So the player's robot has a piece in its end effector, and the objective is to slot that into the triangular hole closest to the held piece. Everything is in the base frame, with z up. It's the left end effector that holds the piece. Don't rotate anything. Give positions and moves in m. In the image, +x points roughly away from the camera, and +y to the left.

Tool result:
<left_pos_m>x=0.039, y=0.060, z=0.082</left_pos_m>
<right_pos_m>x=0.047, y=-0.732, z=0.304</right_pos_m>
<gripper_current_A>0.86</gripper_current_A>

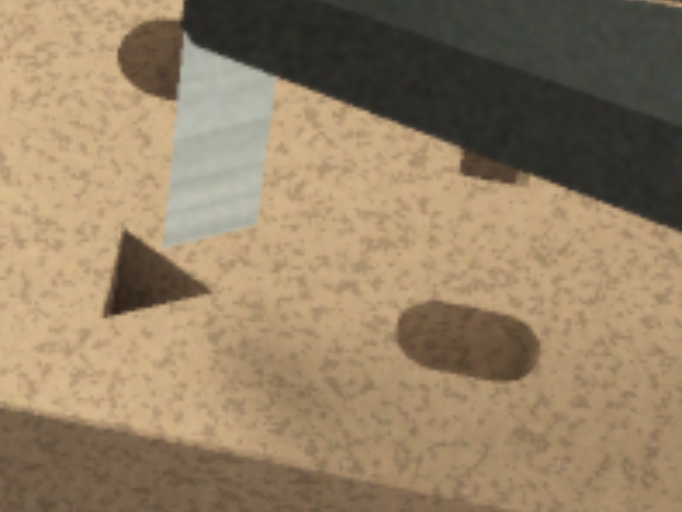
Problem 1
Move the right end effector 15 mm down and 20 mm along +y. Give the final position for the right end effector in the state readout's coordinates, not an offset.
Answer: x=0.047, y=-0.712, z=0.289
